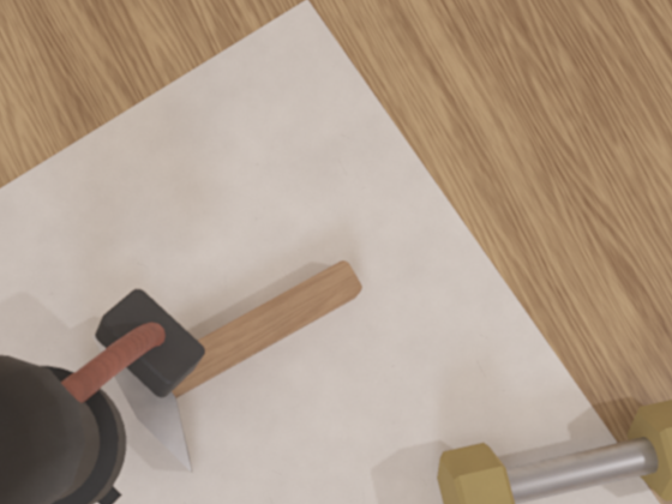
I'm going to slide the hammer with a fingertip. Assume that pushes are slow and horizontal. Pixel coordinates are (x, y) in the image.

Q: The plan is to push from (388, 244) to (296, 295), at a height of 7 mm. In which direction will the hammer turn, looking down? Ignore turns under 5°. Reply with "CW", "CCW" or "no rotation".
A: no rotation
